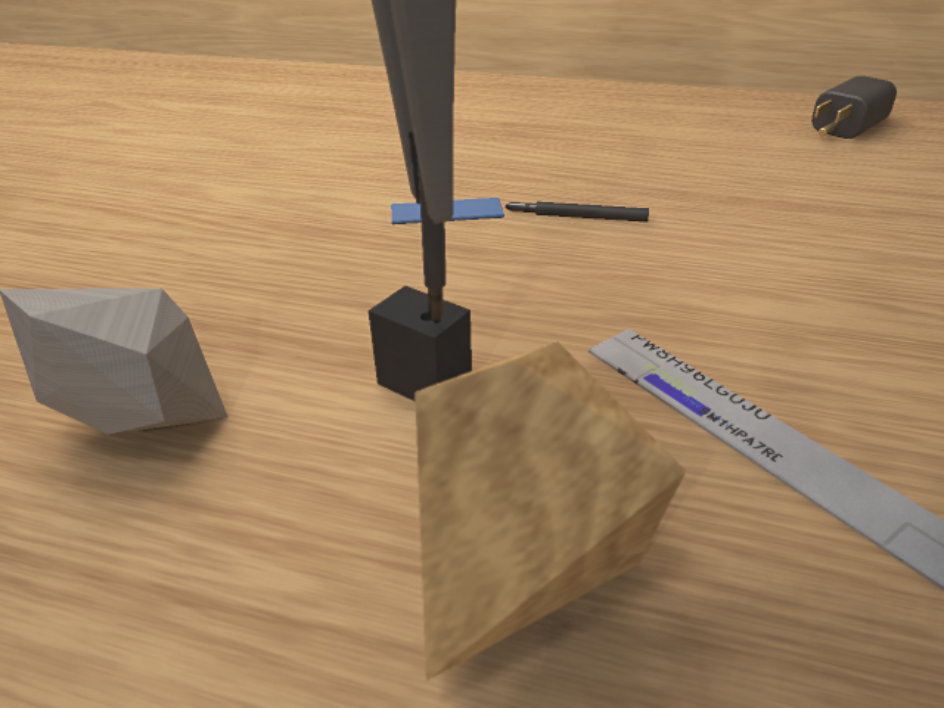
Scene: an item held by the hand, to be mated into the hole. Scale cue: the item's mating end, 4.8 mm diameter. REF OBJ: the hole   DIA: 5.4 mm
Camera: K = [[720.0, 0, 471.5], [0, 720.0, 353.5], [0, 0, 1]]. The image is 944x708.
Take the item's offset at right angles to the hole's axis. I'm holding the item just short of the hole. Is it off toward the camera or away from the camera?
It's off toward the camera.
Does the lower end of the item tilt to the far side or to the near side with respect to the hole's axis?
Far side
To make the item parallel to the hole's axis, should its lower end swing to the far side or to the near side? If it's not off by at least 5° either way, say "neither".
Near side
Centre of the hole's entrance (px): x=428, y=316
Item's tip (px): x=436, y=321
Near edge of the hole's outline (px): x=428, y=320
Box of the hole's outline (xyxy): [420, 311, 436, 320]
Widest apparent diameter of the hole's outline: 16 px
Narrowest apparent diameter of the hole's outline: 9 px
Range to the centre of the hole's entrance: 24.1 cm
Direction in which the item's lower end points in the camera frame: [-0.01, 0.72, 0.70]
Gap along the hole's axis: 2.7 mm
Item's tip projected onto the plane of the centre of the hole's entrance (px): x=437, y=328
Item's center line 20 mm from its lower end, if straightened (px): x=433, y=267
